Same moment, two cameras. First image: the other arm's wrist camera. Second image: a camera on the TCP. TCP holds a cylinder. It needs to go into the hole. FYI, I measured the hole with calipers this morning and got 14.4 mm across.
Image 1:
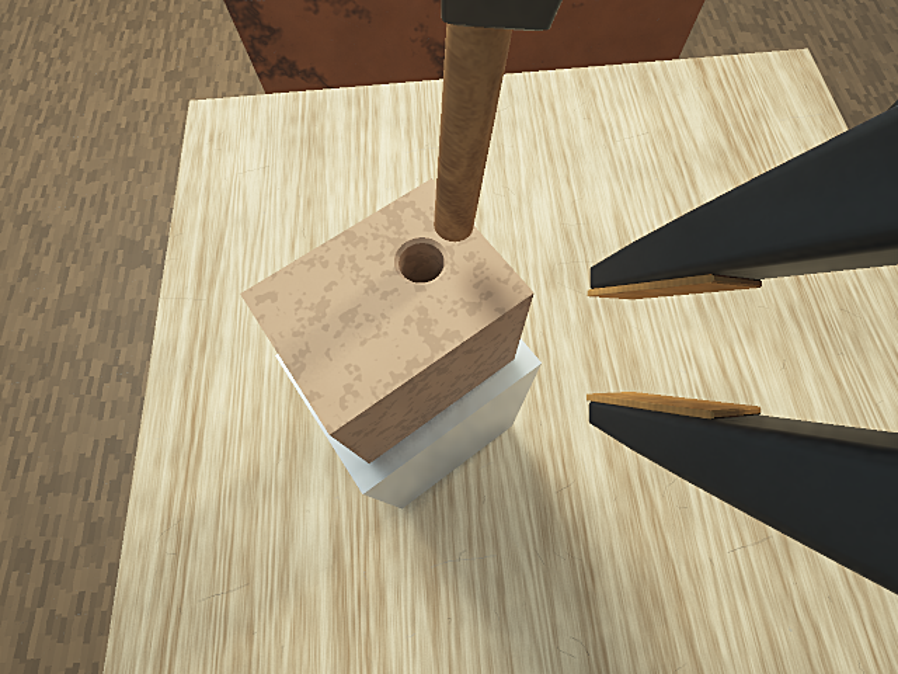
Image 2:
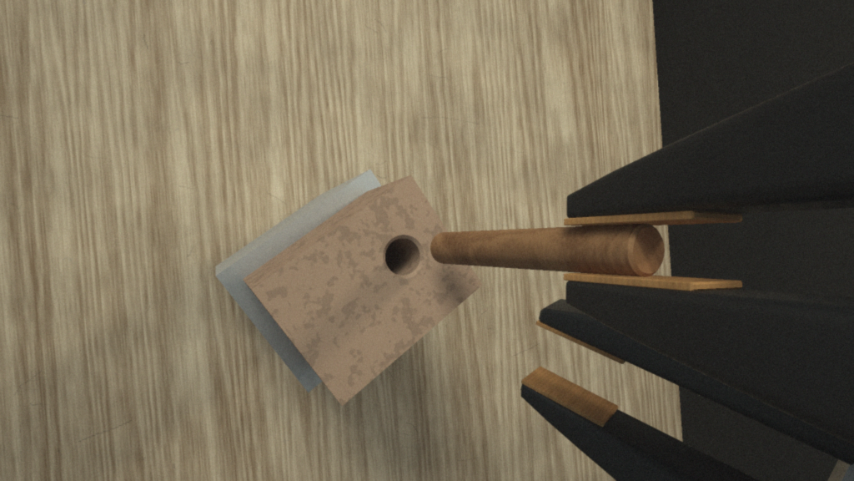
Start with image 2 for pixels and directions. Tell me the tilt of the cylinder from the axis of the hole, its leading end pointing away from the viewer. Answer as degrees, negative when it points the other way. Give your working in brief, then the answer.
If it were straight, the cylinder would be seen about 25° from end-on
It's seen about 30° from end-on
Its tail end leans 30 - 25 = 5° away from the viewer, so its leading end points toward the viewer
=> -5

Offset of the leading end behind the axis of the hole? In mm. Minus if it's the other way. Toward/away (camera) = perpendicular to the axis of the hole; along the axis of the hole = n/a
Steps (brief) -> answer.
Image 2: leading end at (443, 247), hole at (404, 256)
Image 1: leading end at (453, 226), hole at (421, 260)
Let g be the gap along the axis, d the offset away from image 2's camera, and s the offset downward in image 2
s ≈ -3.6 mm
In image 2 it looks 14.1 mm out along the axis: 0.35 g + 0.94 d + 0.03 s = 14.1
In image 1 it looks 8.3 mm out along the axis: 0.51 g - 0.15 d - 0.85 s = 8.3
Solving: g = 13.3 mm, d = 10.2 mm
=> 10.2
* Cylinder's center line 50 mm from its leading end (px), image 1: (473, 77)
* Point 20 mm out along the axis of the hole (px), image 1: (415, 222)
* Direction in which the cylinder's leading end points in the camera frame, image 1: [-0.07, 0.36, 0.93]
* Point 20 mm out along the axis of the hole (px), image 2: (424, 257)
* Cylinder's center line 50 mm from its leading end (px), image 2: (533, 249)
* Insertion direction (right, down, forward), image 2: [-0.38, 0.01, 0.92]
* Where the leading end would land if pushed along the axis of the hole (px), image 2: (428, 247)
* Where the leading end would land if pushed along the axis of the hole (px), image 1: (454, 250)
